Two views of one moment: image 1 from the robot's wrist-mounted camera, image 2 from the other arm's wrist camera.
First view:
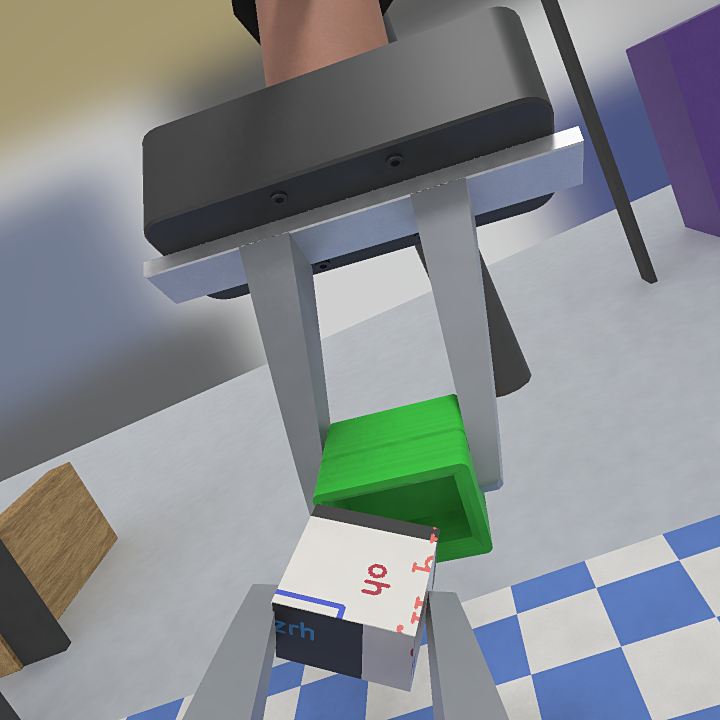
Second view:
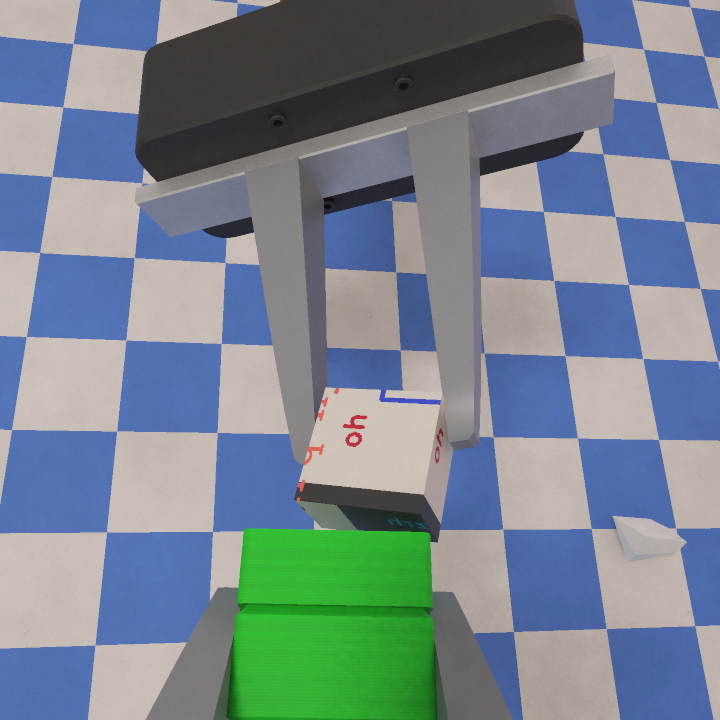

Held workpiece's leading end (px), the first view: (375, 542)
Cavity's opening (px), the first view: (403, 524)
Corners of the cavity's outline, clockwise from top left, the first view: (332, 506), (454, 480), (473, 542), (356, 565)
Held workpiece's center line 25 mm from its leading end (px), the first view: (345, 635)
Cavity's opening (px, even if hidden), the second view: (337, 545)
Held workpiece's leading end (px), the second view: (366, 521)
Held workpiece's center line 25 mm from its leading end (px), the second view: (389, 418)
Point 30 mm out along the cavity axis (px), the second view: (340, 414)
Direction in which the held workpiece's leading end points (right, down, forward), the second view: [-0.22, 0.84, -0.50]
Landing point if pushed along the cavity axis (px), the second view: (366, 545)
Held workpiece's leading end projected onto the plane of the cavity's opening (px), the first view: (377, 528)

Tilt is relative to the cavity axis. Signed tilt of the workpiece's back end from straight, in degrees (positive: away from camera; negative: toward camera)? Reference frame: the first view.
+6.0°

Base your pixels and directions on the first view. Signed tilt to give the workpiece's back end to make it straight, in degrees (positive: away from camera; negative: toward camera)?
-6.0°

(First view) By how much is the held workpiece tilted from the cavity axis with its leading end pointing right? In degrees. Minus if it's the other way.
+10.7

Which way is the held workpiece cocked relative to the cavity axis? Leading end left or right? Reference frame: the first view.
Right

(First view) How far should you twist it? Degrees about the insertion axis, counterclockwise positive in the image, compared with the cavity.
+19.7

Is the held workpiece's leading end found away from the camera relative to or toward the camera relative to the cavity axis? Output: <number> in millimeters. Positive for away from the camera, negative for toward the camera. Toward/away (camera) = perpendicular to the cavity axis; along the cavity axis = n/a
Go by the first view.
+1.6
